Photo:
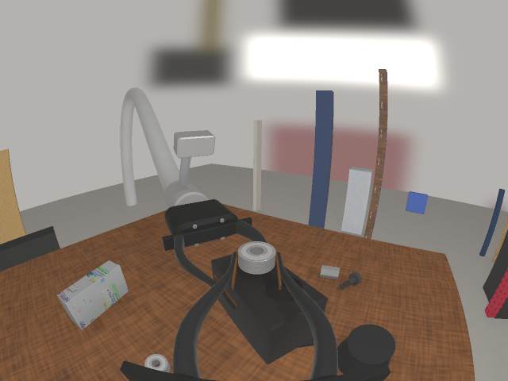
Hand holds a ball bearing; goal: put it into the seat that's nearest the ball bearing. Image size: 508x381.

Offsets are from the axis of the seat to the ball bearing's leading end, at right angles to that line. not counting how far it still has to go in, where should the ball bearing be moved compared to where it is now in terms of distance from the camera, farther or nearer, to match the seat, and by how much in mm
farther, 7.1 mm
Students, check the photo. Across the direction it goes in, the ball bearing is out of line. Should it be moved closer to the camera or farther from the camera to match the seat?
Farther
